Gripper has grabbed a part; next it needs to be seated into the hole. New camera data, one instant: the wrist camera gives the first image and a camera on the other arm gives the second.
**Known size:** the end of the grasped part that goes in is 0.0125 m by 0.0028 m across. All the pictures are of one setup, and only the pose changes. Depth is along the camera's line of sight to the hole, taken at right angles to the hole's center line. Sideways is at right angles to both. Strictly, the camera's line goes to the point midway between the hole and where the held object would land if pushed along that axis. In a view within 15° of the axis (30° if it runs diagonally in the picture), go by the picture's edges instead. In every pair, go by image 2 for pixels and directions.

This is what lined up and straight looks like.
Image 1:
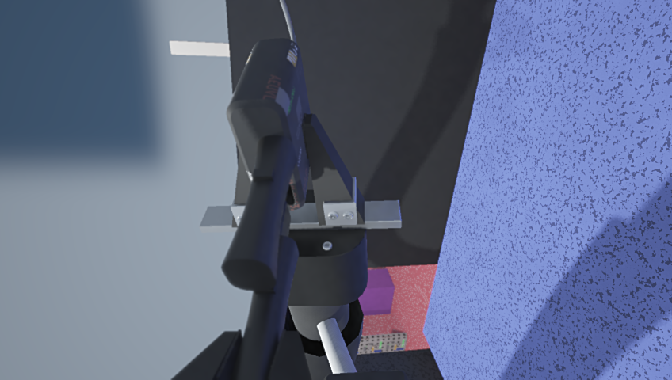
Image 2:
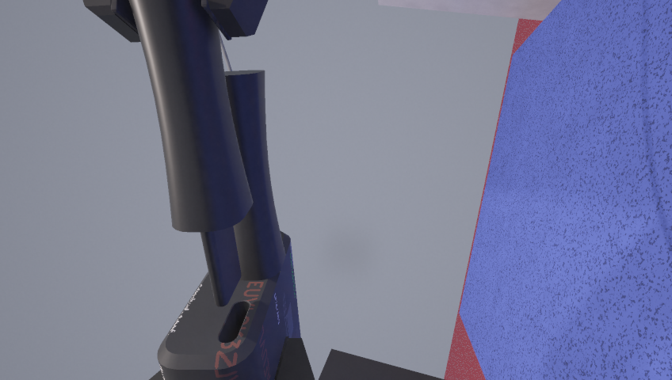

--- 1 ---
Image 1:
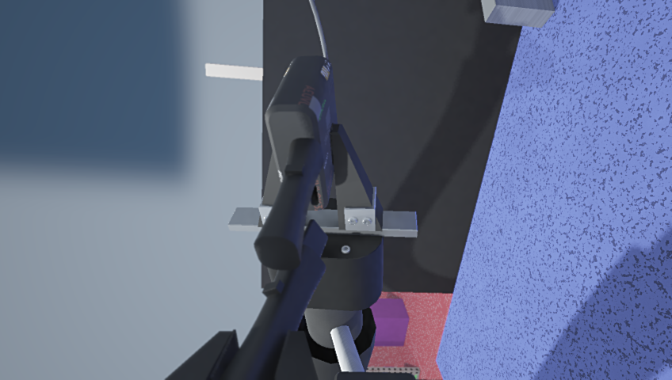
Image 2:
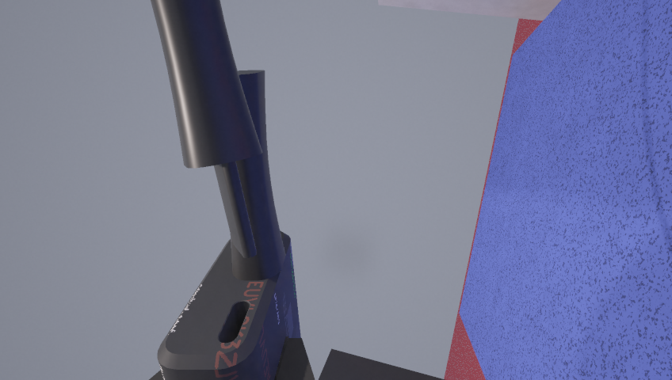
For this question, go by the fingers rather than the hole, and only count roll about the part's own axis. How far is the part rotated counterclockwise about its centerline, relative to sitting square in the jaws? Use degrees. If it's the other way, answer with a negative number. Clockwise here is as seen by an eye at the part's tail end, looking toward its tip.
31

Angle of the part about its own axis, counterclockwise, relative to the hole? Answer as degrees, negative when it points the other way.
32

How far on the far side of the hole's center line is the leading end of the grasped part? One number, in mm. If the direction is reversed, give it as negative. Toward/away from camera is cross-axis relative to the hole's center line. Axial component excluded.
-3.4

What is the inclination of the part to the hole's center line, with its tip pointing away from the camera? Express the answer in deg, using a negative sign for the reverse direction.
-9

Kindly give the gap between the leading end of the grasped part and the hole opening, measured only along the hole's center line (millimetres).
20.4 mm

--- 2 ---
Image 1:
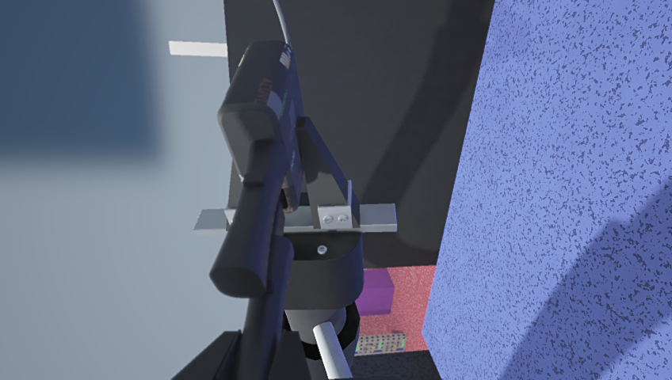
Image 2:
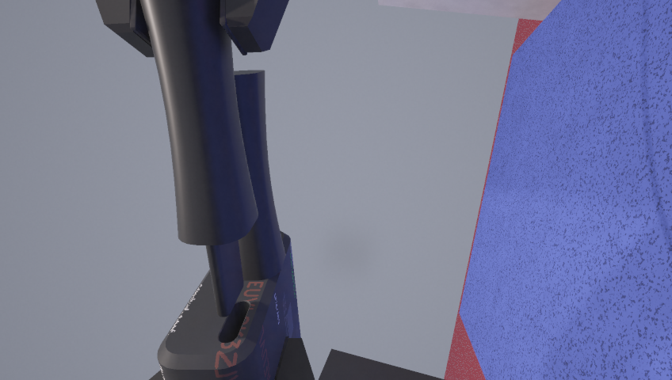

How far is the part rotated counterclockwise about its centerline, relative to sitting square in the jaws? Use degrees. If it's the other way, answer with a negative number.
-1

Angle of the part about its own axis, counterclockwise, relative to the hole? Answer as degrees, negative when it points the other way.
-1

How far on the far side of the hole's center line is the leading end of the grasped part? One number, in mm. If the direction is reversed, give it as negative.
-0.2

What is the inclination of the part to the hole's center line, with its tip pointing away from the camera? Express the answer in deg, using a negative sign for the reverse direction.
1

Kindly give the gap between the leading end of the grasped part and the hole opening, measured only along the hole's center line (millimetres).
6.1 mm

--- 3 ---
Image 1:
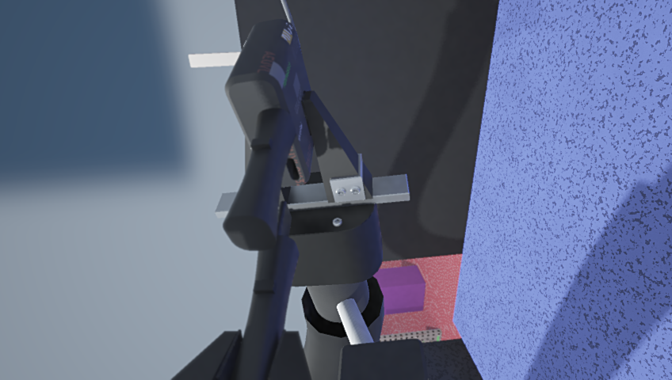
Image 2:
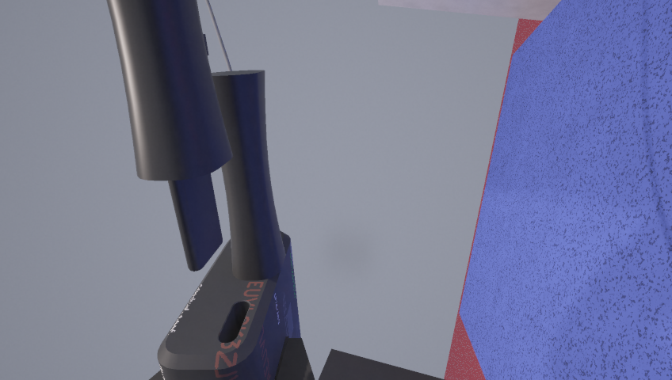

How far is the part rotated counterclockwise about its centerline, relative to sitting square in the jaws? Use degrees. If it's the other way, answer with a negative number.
2

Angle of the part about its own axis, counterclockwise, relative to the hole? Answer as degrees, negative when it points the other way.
-3

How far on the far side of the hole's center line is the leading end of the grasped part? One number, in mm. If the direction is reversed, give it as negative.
-3.0

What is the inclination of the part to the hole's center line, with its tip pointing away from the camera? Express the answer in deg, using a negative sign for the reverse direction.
0

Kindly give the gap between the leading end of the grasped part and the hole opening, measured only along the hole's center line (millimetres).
20.7 mm

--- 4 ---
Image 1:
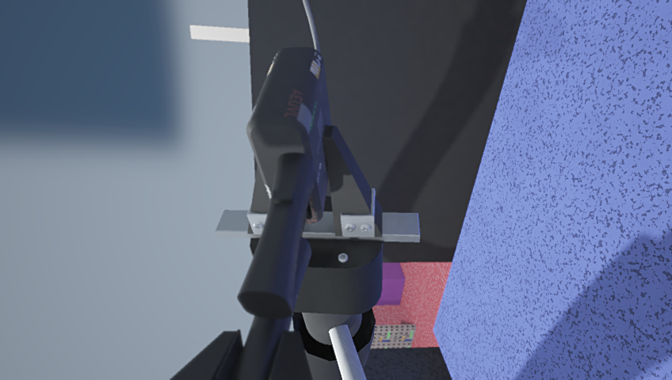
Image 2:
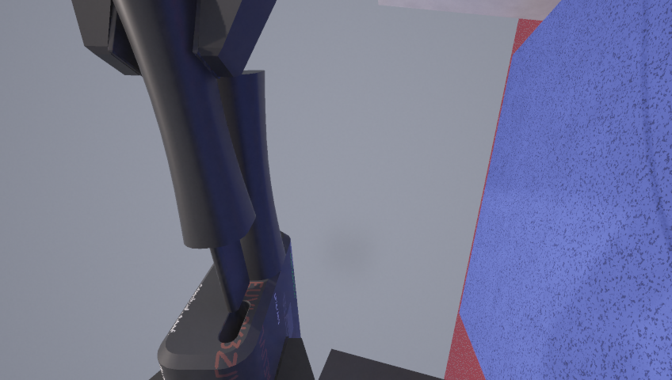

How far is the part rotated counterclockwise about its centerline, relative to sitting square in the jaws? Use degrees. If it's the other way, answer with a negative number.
0

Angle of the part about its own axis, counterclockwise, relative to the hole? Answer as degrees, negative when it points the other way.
0

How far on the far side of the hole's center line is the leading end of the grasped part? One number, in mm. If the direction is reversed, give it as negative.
5.4

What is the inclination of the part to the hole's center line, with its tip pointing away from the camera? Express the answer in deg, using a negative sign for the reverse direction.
0

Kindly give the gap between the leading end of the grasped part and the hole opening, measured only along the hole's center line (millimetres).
2.5 mm
